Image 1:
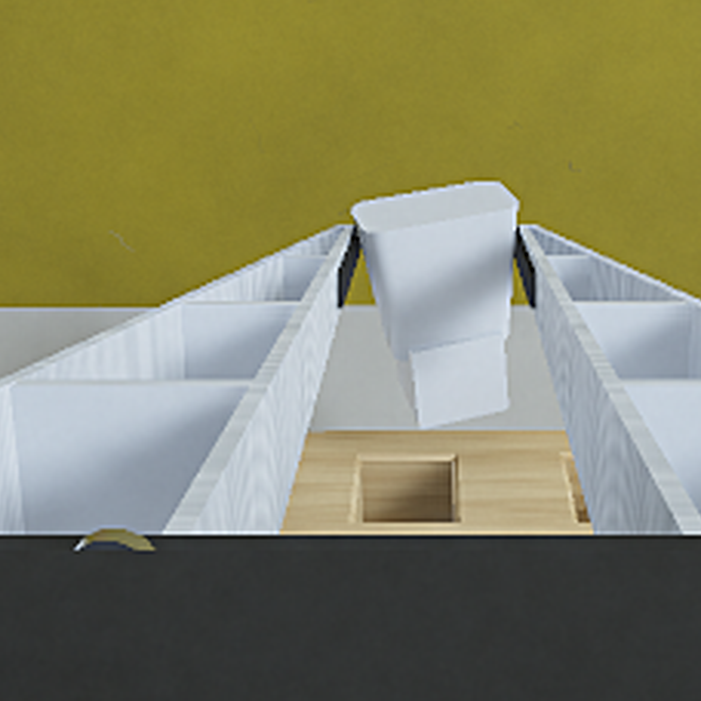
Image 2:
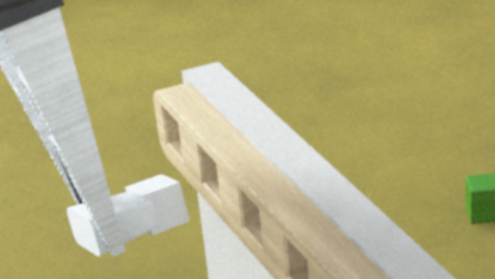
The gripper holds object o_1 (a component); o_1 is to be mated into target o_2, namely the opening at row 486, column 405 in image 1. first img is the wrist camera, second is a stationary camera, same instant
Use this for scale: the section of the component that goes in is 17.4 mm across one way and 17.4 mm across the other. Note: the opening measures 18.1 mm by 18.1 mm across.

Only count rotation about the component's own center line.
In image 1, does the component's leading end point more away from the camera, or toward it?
away
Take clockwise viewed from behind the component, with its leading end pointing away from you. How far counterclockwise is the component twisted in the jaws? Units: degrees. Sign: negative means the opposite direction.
15
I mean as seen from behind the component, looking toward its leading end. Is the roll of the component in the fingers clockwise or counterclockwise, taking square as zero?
counterclockwise
